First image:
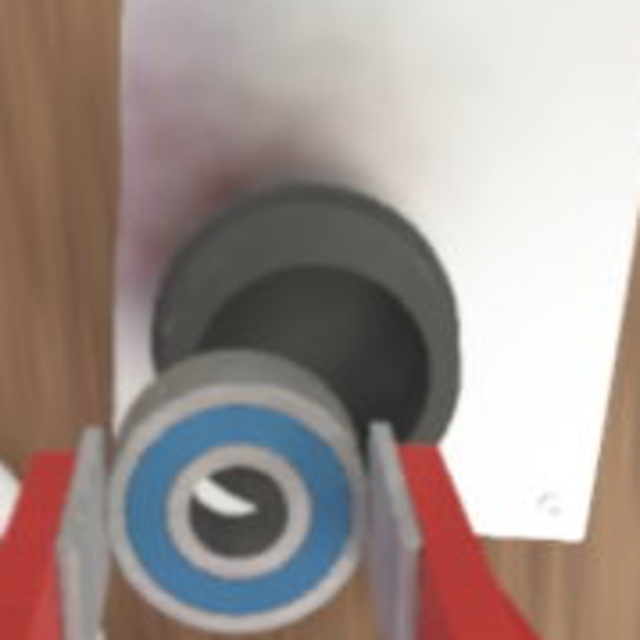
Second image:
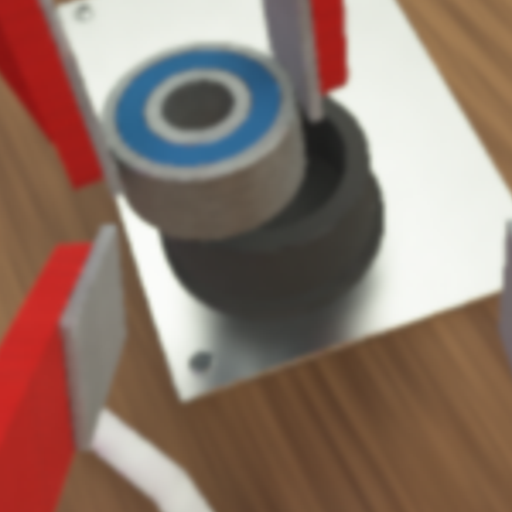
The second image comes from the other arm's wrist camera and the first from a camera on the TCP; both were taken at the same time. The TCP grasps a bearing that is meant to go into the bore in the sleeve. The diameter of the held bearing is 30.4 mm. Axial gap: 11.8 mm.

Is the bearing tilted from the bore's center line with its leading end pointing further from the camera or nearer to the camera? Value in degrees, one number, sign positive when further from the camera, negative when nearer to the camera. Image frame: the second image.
-4

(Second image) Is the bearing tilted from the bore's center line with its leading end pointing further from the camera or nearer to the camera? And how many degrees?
4° nearer

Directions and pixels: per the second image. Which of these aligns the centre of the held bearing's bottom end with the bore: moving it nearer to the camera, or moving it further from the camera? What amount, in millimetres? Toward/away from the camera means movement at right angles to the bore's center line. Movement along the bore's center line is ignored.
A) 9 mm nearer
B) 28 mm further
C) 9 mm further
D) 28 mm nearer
C

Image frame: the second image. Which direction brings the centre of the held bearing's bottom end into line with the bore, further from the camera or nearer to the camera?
Further

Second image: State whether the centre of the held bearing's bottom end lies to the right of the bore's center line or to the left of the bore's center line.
Left
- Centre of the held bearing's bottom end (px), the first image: (235, 469)
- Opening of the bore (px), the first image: (311, 380)
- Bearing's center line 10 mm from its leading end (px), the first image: (237, 500)
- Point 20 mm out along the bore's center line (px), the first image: (321, 440)
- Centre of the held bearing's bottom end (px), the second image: (212, 167)
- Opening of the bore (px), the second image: (260, 161)
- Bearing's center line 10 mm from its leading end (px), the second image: (202, 123)
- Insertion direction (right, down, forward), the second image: [0.09, 0.58, 0.81]
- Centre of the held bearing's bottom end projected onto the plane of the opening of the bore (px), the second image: (222, 210)
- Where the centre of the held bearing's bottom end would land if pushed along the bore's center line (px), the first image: (234, 432)

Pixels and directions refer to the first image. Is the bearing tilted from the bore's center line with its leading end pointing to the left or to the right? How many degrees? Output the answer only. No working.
2° left
